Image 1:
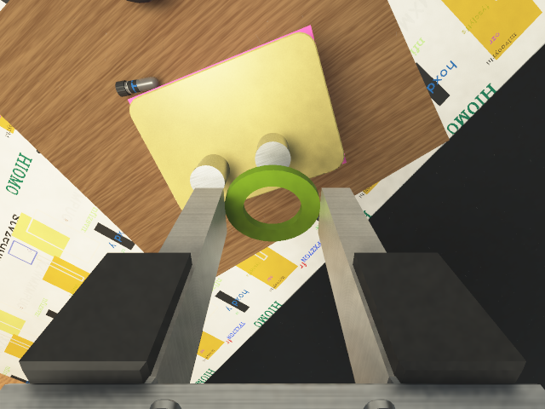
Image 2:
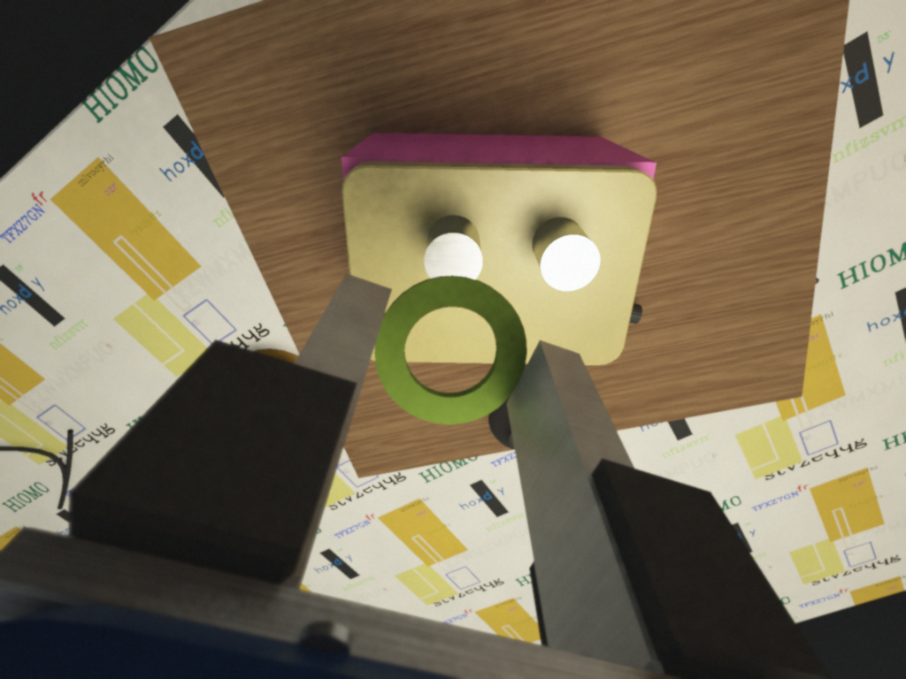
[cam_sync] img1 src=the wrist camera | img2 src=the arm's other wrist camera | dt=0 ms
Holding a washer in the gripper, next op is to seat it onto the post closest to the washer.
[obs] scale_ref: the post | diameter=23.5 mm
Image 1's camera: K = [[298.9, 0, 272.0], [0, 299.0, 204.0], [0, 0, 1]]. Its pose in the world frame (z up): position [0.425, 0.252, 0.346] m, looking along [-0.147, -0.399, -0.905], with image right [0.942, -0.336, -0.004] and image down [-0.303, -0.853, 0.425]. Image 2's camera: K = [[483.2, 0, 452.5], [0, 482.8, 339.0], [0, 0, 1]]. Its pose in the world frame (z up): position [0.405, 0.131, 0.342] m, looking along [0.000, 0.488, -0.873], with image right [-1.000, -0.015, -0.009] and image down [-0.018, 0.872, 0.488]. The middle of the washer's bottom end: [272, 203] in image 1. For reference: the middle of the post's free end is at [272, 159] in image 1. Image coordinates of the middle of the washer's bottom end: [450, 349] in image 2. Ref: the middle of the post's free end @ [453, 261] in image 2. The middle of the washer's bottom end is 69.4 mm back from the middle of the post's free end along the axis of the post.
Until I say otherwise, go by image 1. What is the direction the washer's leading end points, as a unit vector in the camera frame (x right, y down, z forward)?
[0.00, -0.66, 0.75]
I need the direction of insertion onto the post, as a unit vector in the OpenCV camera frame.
[0.00, -0.43, 0.90]
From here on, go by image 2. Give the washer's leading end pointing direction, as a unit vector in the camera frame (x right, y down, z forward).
[-0.08, -0.24, 0.97]
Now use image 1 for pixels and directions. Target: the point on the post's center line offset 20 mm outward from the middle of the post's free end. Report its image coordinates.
[272, 169]
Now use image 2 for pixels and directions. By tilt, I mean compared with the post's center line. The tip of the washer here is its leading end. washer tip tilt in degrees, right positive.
-5
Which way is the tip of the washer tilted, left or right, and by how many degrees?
Left, 5 degrees
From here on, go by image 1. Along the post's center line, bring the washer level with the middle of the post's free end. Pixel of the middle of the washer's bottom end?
[272, 158]
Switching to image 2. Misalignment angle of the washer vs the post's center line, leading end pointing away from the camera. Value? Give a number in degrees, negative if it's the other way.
15
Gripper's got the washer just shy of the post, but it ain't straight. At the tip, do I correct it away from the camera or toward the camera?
Toward
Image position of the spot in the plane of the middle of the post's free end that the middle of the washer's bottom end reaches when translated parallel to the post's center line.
[452, 262]
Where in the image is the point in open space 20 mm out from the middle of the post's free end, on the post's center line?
[452, 280]
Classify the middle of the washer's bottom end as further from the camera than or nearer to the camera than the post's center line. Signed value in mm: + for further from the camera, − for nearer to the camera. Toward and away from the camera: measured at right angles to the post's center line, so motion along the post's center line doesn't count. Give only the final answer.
0.4
